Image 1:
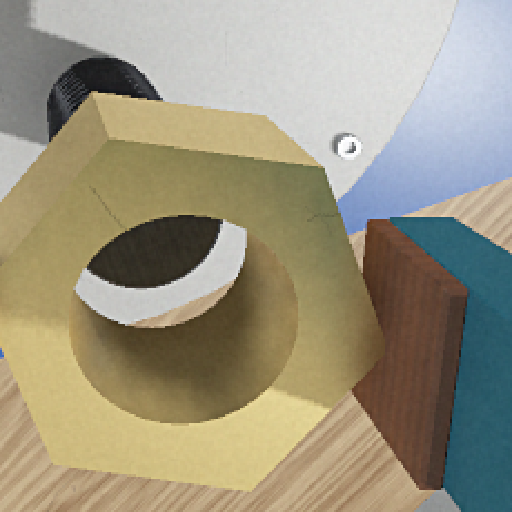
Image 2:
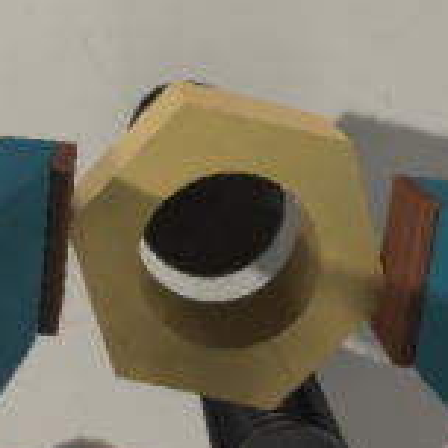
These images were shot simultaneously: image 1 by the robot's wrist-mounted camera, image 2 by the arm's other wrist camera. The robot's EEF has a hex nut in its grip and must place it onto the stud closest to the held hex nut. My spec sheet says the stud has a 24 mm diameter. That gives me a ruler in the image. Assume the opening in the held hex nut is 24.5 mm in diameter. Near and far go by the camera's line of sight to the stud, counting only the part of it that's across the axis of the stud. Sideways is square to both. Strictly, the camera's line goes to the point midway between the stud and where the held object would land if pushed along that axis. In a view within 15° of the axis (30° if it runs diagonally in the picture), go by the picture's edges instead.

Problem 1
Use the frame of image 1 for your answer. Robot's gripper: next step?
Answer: It's lined up and straight, so slide it straight on.
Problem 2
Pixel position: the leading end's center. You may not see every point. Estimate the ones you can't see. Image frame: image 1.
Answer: [152, 242]
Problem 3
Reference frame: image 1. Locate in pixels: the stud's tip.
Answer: [142, 216]
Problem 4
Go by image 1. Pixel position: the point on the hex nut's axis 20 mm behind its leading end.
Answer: [182, 320]
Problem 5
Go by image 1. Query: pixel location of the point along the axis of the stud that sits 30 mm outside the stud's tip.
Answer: [184, 327]
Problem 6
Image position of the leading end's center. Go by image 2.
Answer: [216, 223]
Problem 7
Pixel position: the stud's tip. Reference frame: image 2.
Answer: [210, 208]
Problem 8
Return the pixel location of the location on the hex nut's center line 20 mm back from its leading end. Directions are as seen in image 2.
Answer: [230, 261]
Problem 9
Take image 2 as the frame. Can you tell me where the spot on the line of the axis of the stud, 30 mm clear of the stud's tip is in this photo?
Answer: [231, 264]
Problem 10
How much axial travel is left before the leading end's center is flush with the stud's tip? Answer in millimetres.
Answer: 8.7 mm
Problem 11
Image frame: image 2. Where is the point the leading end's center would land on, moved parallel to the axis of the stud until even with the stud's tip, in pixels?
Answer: [210, 208]
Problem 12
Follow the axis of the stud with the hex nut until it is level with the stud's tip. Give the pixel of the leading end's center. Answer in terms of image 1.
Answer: [142, 216]
